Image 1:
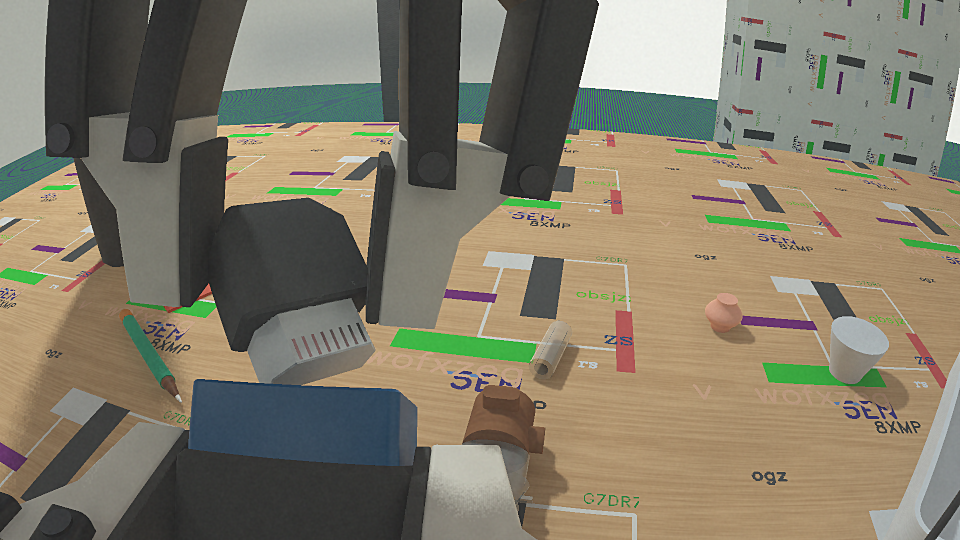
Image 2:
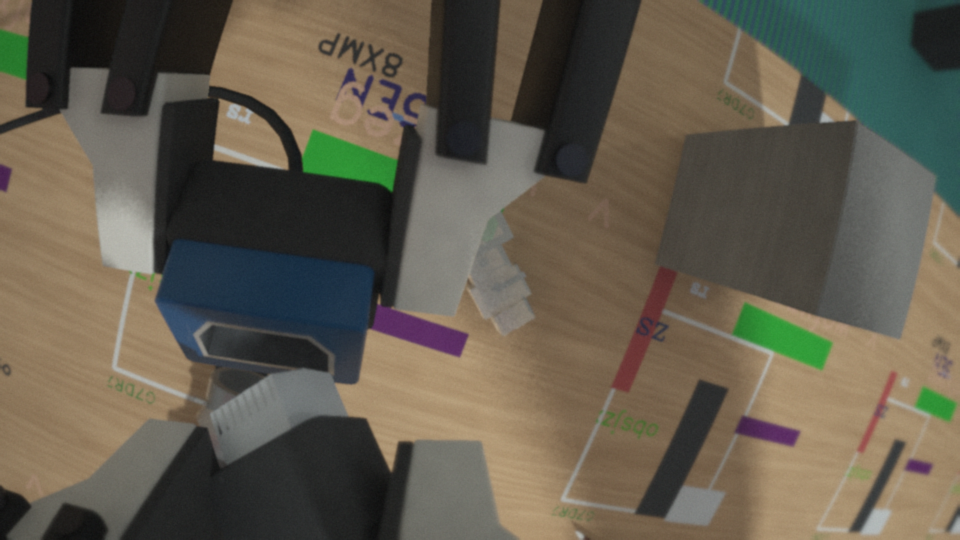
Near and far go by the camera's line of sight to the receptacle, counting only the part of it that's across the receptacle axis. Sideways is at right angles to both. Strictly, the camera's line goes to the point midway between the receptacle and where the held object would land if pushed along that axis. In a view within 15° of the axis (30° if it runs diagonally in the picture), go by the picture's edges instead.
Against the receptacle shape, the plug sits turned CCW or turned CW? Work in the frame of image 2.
CCW
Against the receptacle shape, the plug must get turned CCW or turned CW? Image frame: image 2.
CW
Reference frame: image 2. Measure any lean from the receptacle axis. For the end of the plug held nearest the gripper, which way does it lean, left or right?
right
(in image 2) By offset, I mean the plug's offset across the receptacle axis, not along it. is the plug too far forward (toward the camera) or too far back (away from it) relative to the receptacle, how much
too far back, 7 mm
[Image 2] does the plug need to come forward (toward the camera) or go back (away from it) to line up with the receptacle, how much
forward, 7 mm
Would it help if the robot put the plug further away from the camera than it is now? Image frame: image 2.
No
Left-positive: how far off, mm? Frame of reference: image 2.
-1 mm
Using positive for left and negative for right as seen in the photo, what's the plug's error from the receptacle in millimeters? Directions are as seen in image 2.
-1 mm
